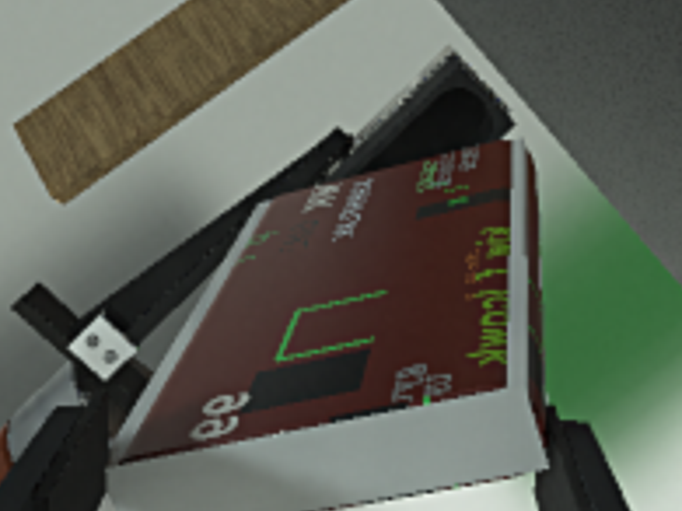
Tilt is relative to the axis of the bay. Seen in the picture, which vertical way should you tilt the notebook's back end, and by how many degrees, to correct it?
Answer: Up, 10°
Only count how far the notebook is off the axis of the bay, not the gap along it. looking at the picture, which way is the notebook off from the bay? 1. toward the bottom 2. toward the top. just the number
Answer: 2
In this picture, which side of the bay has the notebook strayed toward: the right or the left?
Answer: It has strayed toward the right.
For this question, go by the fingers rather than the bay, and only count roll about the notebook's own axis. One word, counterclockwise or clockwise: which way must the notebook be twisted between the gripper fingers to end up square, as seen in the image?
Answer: clockwise
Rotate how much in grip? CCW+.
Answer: -20°
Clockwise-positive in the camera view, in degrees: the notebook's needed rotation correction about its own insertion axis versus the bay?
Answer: -27°
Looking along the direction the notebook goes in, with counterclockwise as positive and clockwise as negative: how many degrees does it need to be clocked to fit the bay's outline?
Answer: 27°
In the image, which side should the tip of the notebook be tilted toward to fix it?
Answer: Left
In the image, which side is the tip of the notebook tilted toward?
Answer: Right
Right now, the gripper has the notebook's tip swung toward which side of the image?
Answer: Right
